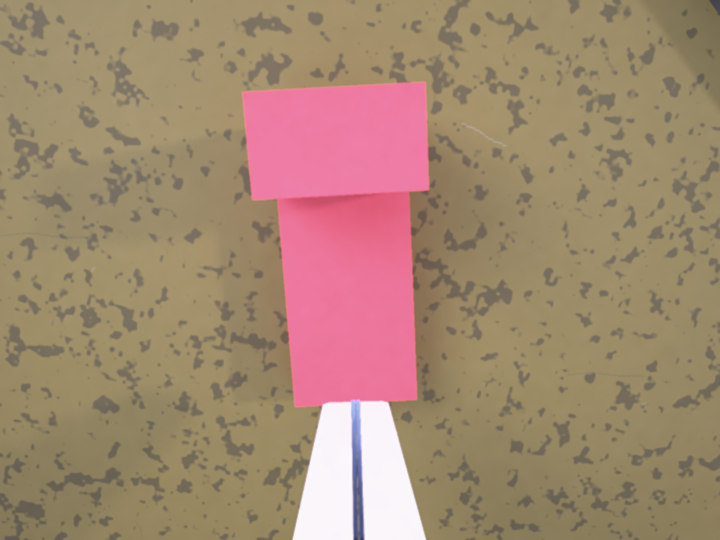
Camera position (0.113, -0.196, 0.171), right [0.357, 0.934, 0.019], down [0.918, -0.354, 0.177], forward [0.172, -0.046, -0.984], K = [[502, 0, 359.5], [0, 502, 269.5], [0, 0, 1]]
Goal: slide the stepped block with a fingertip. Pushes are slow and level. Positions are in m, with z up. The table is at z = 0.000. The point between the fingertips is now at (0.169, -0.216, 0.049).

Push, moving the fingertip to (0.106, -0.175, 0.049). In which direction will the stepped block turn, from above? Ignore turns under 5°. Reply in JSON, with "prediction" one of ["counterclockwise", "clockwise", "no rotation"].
{"prediction": "counterclockwise"}

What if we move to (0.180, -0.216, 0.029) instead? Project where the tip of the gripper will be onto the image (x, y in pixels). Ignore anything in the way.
(368, 413)

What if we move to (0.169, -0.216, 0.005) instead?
(354, 354)
